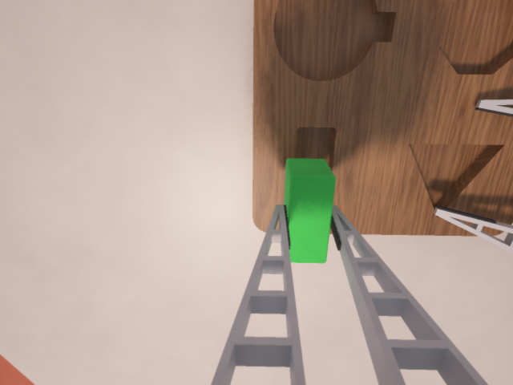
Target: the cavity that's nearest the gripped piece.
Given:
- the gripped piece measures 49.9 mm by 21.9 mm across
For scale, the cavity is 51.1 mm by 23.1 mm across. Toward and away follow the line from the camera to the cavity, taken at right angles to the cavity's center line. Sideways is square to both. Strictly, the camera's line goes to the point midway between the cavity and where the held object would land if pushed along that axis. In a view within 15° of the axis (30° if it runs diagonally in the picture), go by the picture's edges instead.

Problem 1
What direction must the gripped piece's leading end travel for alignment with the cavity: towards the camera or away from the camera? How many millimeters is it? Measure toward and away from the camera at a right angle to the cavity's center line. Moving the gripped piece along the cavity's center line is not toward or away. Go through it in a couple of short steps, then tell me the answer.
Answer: Leading end at (302, 199), cavity at (313, 168)
Gap along the axis ≈ 17.1 mm
Pushed straight in, it lands at (299, 187)
Its miss has a component of 13.4 px away from the camera
Scale that way ≈ 1.48 px/mm
Offset = 13.4 / 1.48 = 9.1 mm
Final answer: Towards, 9.1 mm

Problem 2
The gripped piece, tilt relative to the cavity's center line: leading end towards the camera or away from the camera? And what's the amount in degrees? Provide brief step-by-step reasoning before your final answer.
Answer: Leading end at (302, 199)
20 mm back along its center line: (307, 214)
If it were straight, that would be at (307, 214)
The difference has a component of 0.0 px towards the camera
At about 1.68 px/mm, that's 0.0 / 1.68 = 0.0 mm
Its rear end leans asin(0.0 / 20) = 0° that way
Final answer: 0°
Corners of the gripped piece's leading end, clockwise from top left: (287, 159), (323, 159), (316, 235), (283, 234)
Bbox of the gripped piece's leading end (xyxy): [283, 159, 323, 235]
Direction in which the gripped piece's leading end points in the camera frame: [0.01, -0.39, 0.92]
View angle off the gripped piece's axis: 25°
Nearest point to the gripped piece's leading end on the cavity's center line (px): (317, 178)
